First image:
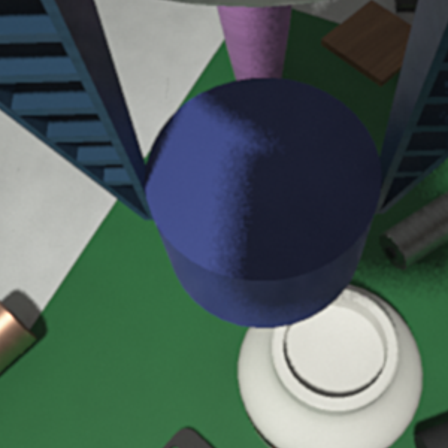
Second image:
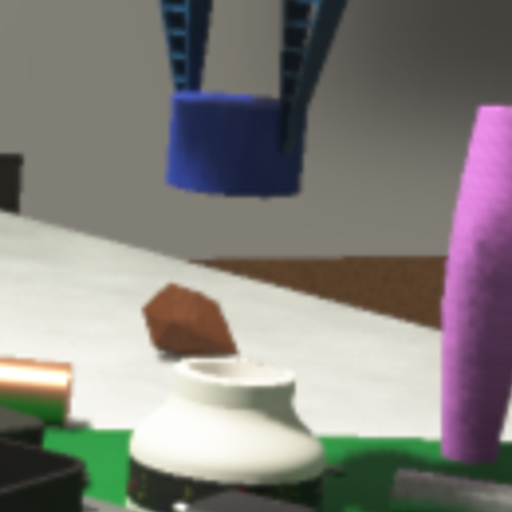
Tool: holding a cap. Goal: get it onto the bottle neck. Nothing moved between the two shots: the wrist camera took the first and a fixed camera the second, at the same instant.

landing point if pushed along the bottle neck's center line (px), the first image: (271, 318)
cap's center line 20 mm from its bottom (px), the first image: (263, 196)
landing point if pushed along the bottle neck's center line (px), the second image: (217, 356)
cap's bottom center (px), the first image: (265, 236)
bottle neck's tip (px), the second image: (235, 370)
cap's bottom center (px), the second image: (232, 187)
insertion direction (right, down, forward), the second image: [-0.08, 0.97, 0.23]
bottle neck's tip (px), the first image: (335, 345)
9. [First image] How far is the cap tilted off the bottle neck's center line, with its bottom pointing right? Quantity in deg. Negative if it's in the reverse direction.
-1
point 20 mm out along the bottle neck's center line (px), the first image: (340, 325)
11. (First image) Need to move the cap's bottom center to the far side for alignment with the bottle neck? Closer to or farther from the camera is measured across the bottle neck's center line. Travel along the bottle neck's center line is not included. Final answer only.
no
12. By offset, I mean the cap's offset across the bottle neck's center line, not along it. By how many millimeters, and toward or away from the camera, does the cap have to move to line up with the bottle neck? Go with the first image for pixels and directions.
7.4 mm toward the camera.
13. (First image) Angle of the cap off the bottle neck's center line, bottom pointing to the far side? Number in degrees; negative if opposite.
+2
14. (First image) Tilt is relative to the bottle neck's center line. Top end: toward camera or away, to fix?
away
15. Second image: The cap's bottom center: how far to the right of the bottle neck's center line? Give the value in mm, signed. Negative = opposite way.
-6.9
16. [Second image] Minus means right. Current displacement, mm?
6.9 mm
